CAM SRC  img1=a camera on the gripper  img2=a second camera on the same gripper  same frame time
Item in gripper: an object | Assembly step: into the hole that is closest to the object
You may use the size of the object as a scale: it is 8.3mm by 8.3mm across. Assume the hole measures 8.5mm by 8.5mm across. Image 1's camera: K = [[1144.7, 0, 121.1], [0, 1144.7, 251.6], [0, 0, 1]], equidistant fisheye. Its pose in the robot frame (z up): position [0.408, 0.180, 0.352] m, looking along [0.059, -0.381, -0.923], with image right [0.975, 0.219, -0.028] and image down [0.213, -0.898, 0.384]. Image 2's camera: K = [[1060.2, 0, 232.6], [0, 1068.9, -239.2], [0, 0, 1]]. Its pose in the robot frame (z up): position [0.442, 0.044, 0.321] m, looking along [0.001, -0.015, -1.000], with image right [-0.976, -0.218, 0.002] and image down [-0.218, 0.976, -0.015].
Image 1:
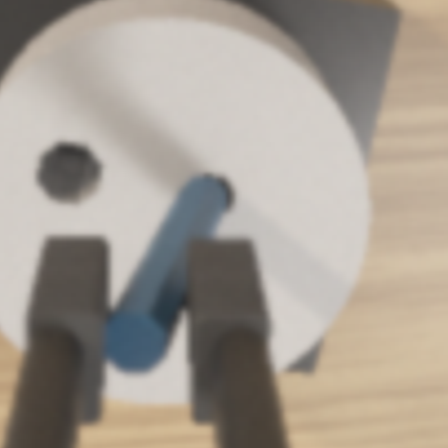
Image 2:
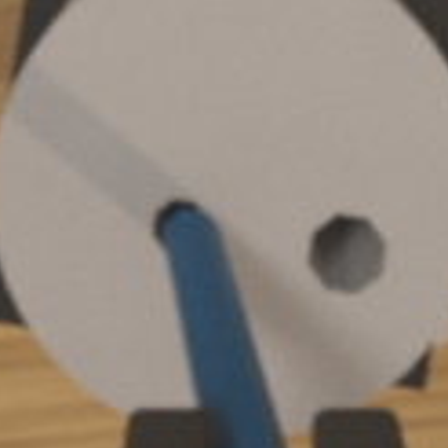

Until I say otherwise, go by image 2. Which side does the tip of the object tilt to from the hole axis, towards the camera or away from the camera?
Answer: towards
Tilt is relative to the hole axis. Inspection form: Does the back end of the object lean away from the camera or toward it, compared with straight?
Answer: The back end leans 3.4° away from the camera.
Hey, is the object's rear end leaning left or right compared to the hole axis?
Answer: right
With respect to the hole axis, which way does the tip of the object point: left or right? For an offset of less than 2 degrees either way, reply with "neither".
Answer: left
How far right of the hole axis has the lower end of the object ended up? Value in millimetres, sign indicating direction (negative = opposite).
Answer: 1.8
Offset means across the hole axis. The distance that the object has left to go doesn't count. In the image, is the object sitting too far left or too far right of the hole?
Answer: Right
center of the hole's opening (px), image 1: [211, 196]
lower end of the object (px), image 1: [202, 198]
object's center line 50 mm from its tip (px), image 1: [158, 292]
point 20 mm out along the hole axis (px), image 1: [217, 237]
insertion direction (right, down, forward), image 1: [0.03, -0.38, 0.92]
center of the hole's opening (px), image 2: [180, 227]
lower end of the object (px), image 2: [190, 235]
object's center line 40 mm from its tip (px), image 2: [234, 406]
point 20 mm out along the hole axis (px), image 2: [173, 289]
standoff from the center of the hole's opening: 2.0 mm
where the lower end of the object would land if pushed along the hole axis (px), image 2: [191, 229]
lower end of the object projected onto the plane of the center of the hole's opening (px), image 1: [202, 194]
